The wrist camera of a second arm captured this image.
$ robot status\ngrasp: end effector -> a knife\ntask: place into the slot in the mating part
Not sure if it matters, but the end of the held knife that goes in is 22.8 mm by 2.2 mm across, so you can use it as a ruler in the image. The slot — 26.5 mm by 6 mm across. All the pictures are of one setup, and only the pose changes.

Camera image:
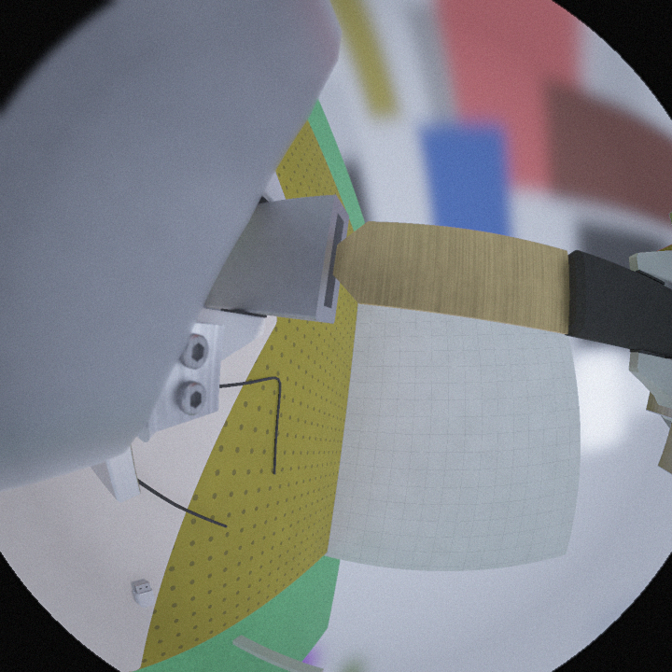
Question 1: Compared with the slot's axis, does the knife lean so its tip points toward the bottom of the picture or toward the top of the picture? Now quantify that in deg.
0.0 degrees
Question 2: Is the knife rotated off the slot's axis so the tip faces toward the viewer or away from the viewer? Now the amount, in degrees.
0.0 degrees
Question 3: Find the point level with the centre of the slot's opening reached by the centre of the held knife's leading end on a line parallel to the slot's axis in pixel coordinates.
[334, 259]

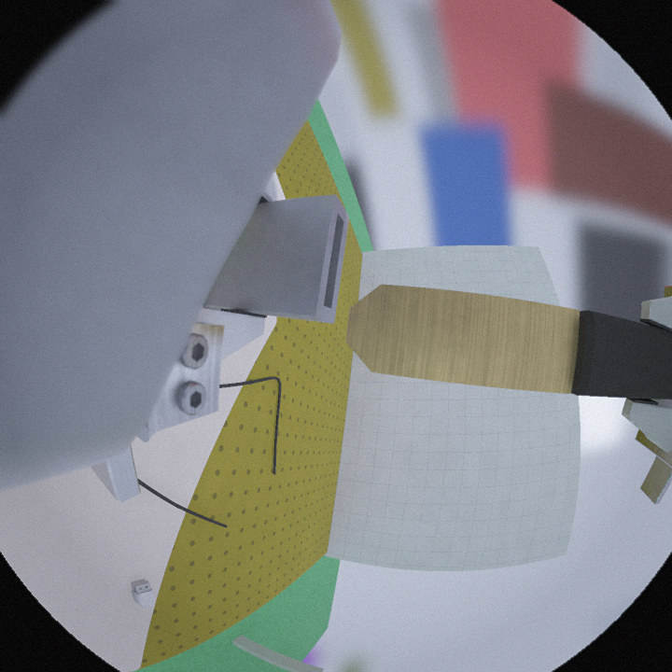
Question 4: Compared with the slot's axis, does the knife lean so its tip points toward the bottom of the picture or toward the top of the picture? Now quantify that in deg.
down, 1.6 degrees
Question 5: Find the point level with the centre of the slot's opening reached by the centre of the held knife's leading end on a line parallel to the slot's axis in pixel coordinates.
[328, 322]

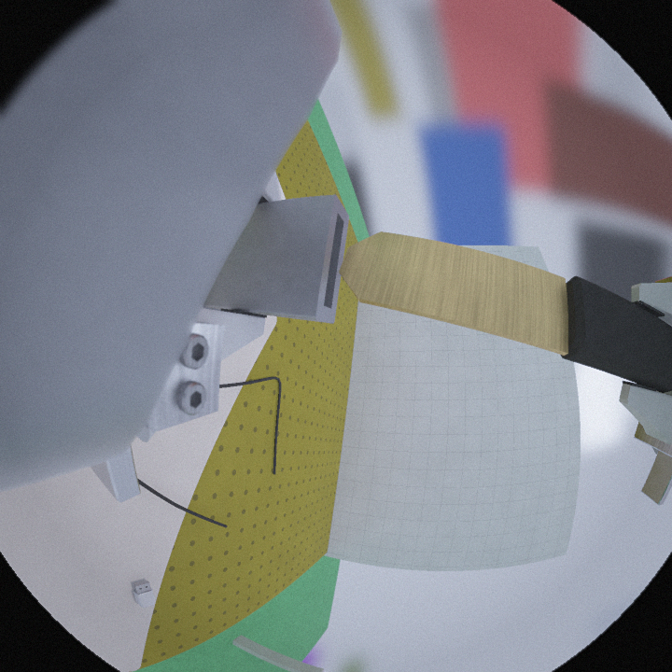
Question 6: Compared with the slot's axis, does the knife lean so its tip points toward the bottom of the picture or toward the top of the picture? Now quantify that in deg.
up, 5.5 degrees
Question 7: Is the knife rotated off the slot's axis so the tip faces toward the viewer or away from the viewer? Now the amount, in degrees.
away, 2.2 degrees
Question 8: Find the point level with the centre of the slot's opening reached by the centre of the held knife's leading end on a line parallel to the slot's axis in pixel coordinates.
[338, 259]

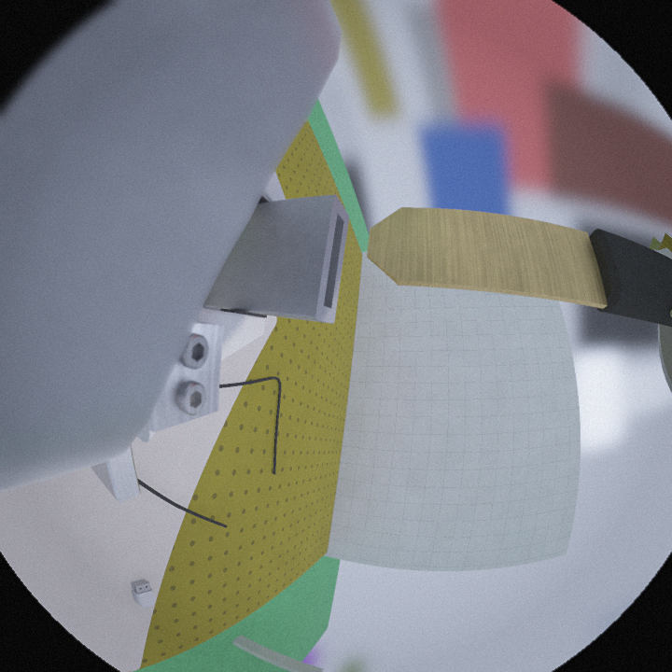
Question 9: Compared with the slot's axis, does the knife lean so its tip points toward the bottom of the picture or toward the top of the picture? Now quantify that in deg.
down, 3.1 degrees
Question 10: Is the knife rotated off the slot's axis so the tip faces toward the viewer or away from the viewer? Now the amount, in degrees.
toward, 1.2 degrees
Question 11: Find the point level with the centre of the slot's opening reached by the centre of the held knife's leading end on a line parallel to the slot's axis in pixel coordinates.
[332, 241]

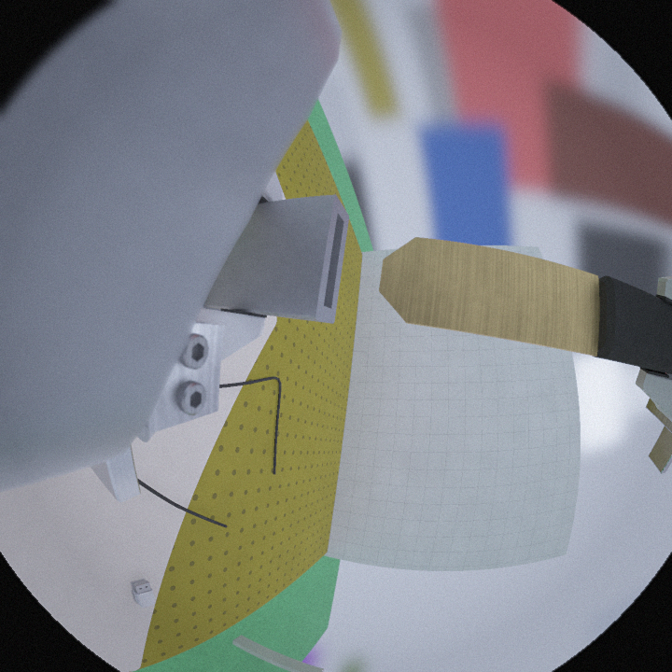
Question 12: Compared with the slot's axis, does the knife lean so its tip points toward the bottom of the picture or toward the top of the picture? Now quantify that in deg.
up, 0.8 degrees
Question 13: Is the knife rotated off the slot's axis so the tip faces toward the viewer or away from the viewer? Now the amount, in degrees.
away, 0.2 degrees
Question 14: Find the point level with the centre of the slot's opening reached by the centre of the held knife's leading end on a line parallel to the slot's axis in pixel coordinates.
[333, 272]

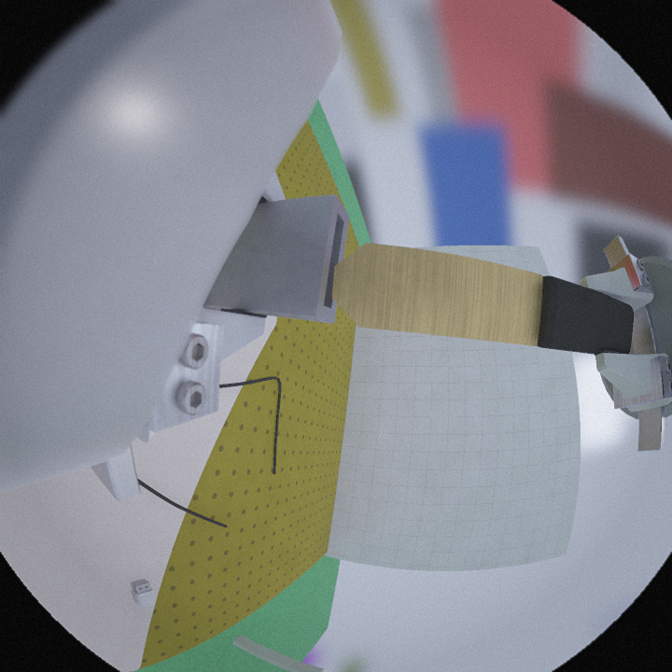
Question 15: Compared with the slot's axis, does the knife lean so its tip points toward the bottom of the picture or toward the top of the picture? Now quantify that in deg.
up, 1.1 degrees
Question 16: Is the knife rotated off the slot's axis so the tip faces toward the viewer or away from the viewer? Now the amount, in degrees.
toward, 13.8 degrees
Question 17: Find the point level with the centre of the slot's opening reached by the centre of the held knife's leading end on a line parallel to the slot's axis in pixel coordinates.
[331, 282]
